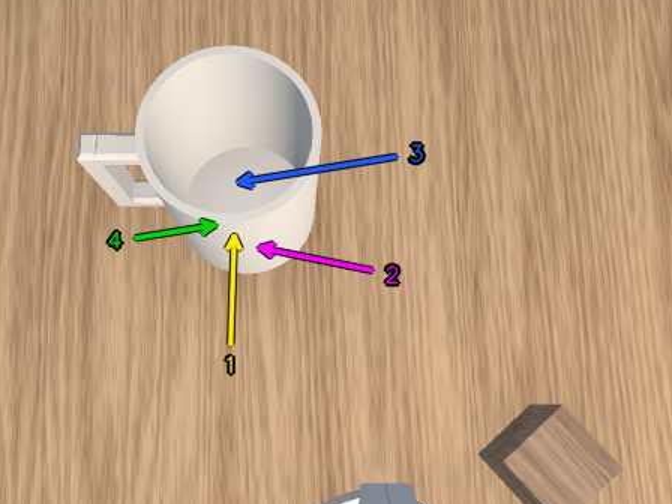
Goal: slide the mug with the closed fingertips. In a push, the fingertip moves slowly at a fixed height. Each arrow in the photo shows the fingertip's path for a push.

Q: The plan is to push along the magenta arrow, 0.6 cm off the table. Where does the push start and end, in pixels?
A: From (371, 270) to (260, 247)

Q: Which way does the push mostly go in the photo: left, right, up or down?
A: left

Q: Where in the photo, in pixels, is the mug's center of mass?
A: (227, 180)

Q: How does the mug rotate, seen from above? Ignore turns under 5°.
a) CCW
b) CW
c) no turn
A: b
